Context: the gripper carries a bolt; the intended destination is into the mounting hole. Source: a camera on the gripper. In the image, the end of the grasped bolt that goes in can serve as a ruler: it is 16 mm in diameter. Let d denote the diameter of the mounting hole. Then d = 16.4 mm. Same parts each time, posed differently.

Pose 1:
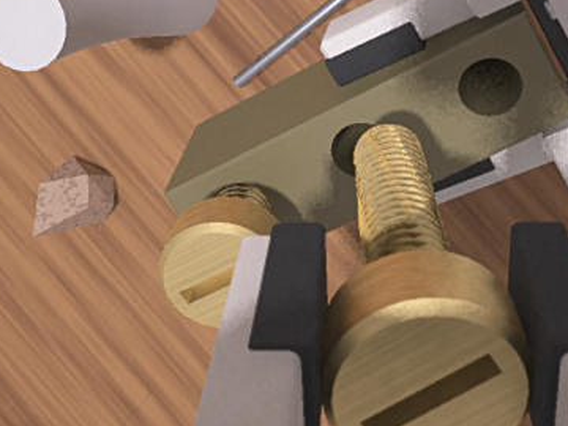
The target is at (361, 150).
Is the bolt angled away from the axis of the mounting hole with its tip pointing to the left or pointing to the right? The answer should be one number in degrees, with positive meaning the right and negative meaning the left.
-4.1
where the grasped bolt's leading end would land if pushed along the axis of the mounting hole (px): (386, 104)

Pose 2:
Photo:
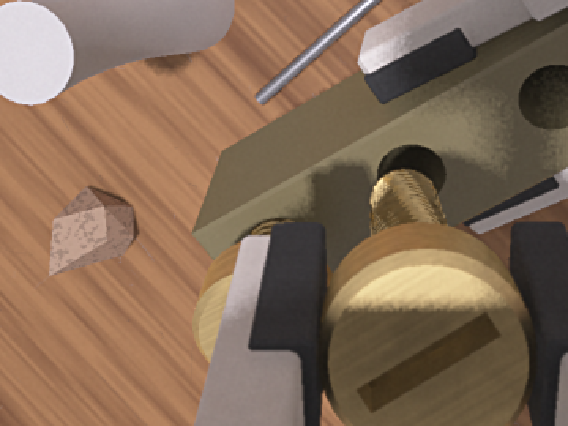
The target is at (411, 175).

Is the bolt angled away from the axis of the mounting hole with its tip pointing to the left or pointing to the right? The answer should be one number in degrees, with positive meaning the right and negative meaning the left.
-1.4
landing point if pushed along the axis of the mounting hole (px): (403, 185)
